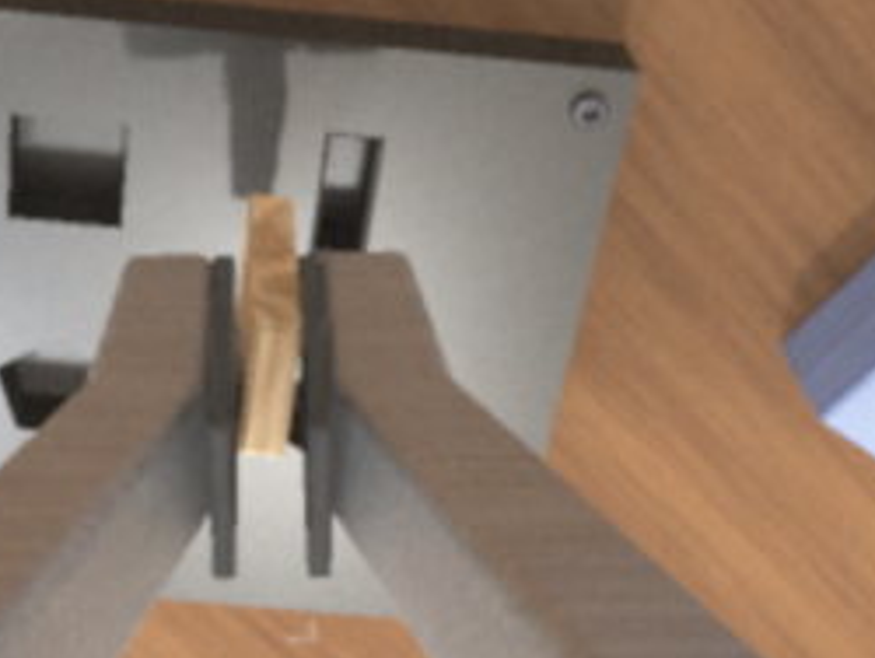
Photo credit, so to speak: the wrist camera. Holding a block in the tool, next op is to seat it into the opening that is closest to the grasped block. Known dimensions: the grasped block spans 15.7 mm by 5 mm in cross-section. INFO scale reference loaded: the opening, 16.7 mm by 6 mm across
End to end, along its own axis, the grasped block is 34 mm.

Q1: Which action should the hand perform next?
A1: Swing the block's rear end 5.0° further from the camera, pivoting on its tip. Move the block 11 mm to the right and 1 mm nearer to the camera. Then push it straight in.
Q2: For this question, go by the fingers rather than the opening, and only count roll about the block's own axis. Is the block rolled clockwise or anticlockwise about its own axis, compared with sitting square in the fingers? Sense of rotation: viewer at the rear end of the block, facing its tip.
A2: clockwise
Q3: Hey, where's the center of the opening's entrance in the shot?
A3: [346, 198]
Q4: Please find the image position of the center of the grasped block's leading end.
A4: [263, 252]
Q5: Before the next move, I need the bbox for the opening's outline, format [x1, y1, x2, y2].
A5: [314, 138, 378, 256]
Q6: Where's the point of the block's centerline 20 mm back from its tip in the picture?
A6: [266, 330]
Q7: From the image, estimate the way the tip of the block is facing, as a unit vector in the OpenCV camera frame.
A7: [0.01, -0.39, 0.92]
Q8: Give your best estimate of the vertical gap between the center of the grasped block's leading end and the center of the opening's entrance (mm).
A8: 11
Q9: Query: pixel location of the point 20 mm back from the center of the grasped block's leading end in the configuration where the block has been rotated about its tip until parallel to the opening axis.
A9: [265, 343]
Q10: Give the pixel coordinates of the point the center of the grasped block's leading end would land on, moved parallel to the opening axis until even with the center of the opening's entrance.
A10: [263, 208]
